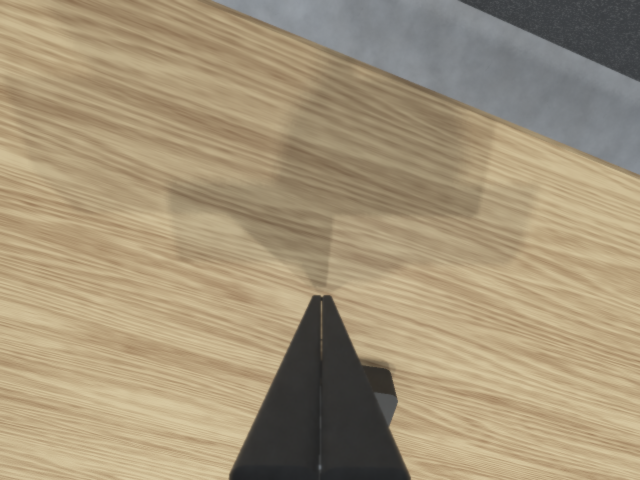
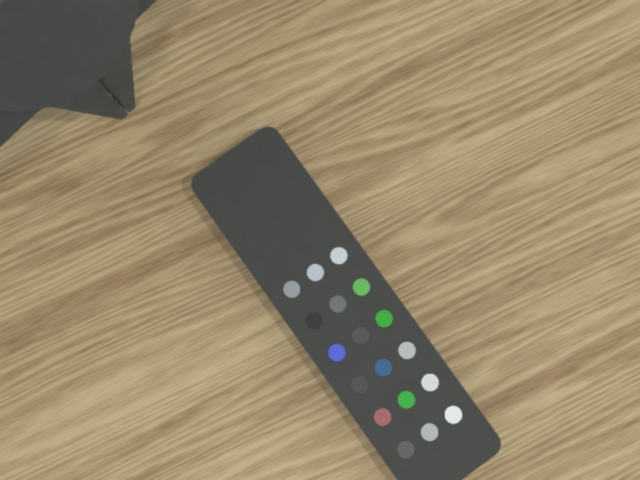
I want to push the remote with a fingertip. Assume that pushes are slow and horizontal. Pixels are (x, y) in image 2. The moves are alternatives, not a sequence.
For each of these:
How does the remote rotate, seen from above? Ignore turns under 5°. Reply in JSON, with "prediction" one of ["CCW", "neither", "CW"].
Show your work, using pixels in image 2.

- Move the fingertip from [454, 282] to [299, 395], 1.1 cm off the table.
Center of mass: [343, 312]
Looking along the push, its line passes 1.7 cm left of the center of mass.
Pushing on the left turns it clockwise.
Answer: {"prediction": "CW"}

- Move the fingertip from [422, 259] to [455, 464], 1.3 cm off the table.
Center of mass: [343, 312]
Looking along the push, its line passes 3.6 cm left of the center of mass.
Pushing on the left turns it clockwise.
Answer: {"prediction": "CW"}

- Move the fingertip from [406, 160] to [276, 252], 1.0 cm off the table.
Center of mass: [343, 312]
Looking along the push, its line passes 3.7 cm right of the center of mass.
Pushing on the right turns it counterclockwise.
Answer: {"prediction": "CCW"}

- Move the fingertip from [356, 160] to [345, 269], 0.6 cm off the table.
Center of mass: [343, 312]
Looking along the push, its line passes 0.1 cm right of the center of mass.
The fingertip meets that side 49° from head-on, so it slides along it, and the force ends up right of the center of mass.
That turns it counterclockwise.
Answer: {"prediction": "CCW"}

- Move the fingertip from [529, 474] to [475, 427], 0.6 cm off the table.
Center of mass: [343, 312]
The line of the push goes through the center of mass.
That leaves almost no lever to turn it.
Answer: {"prediction": "neither"}
